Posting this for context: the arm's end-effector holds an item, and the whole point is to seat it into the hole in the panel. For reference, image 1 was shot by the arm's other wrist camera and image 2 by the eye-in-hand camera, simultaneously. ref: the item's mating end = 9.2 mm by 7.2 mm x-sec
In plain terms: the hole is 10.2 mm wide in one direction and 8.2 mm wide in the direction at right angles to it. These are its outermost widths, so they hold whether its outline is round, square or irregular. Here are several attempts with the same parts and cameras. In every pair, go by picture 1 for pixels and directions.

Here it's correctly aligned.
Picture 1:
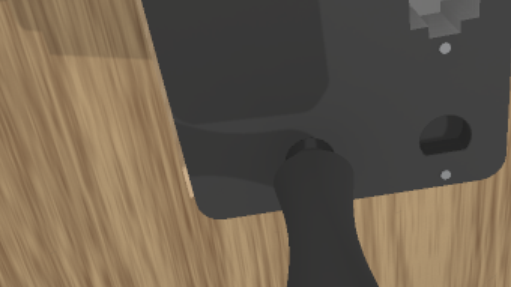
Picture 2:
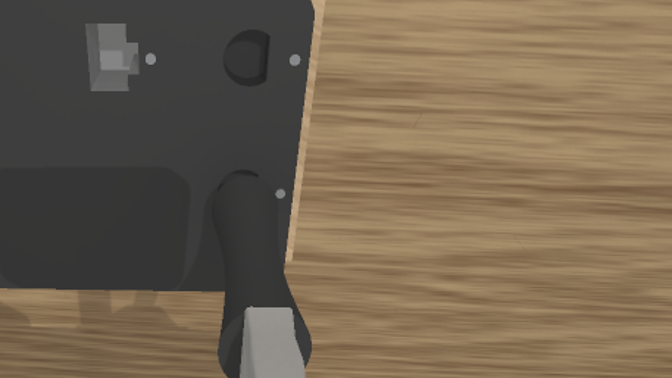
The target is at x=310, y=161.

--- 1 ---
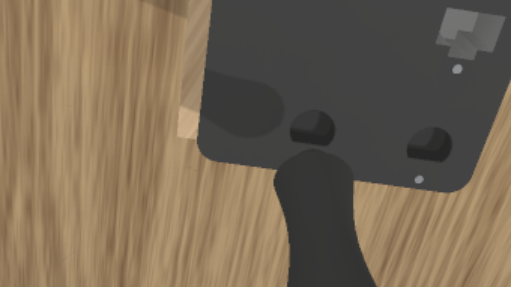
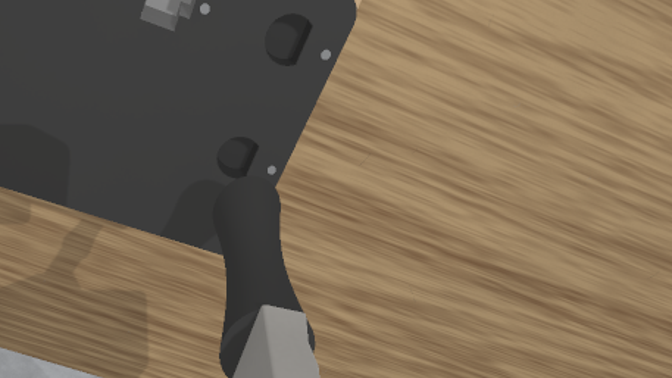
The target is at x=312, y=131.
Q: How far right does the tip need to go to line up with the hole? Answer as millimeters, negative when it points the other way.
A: 1

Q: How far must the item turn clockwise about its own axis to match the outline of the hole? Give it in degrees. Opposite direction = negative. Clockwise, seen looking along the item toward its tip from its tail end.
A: 6

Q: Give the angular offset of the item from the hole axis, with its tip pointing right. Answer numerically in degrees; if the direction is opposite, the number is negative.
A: 0

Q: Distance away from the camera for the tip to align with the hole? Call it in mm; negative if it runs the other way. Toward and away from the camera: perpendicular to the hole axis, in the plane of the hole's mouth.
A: 0

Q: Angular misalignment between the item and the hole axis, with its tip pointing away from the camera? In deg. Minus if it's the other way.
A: 0

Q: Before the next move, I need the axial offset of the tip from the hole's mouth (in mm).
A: 17 mm

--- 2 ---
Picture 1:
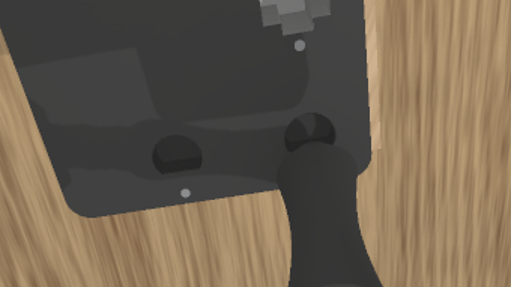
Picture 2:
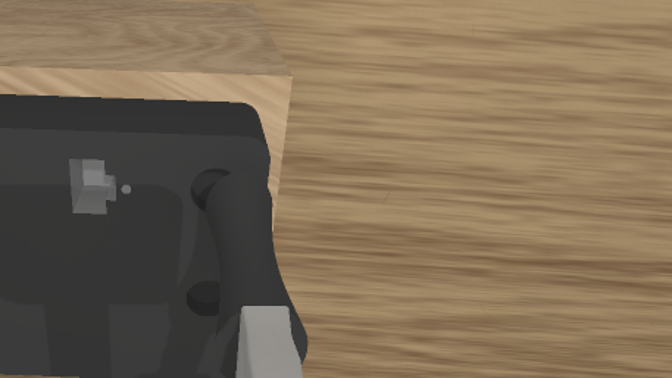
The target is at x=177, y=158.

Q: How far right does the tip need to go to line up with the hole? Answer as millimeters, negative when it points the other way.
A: -28

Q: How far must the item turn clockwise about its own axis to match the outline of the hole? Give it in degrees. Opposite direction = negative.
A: 1

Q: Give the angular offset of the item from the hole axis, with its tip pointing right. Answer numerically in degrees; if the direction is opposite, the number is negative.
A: 3

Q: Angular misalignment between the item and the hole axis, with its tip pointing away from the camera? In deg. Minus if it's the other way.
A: -1

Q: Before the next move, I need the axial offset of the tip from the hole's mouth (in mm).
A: 2 mm
